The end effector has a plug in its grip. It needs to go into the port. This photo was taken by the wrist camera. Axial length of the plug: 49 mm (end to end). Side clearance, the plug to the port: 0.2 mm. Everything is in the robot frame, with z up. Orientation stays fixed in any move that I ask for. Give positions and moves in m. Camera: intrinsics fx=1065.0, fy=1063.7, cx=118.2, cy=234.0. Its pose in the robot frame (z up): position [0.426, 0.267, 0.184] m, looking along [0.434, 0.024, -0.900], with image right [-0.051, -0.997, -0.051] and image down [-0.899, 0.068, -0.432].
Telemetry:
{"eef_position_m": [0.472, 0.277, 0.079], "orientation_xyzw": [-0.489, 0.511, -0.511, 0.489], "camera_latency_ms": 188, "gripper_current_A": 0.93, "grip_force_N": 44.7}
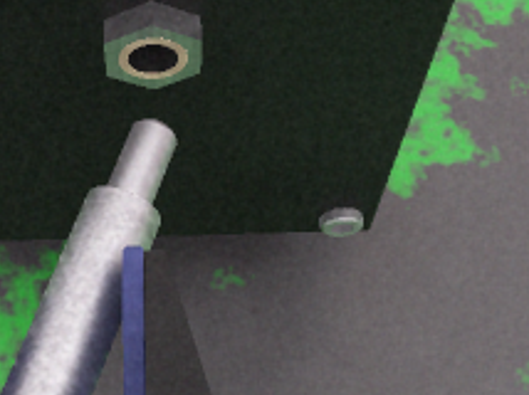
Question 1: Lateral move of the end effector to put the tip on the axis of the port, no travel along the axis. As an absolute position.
[0.472, 0.277, 0.082]
